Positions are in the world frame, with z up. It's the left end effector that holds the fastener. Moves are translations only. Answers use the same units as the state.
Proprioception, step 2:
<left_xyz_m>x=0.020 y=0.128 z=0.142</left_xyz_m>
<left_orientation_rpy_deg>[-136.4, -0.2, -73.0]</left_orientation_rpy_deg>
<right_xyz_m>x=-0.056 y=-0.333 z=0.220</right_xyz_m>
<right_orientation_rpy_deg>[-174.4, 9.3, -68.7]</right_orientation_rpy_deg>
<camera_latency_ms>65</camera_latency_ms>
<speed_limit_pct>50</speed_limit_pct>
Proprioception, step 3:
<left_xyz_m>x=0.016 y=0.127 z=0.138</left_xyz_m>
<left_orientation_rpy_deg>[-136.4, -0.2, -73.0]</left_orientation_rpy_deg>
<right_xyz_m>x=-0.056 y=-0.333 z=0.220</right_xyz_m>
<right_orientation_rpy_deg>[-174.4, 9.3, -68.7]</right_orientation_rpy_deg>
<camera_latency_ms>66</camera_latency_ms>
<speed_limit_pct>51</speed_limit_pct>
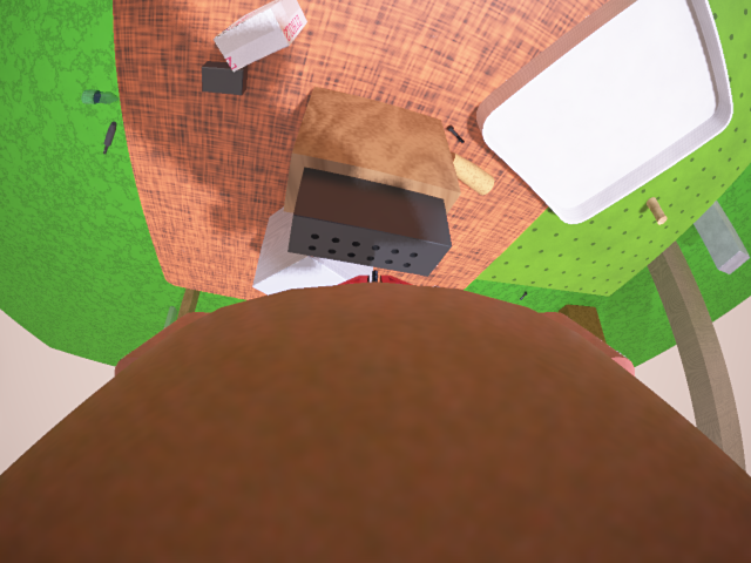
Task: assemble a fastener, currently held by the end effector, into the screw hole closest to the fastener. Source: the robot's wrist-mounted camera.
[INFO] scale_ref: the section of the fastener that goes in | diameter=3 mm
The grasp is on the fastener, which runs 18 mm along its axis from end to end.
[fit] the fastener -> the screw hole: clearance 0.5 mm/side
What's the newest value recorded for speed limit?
51%
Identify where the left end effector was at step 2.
x=0.020 y=0.128 z=0.142
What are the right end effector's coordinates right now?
x=-0.056 y=-0.333 z=0.220
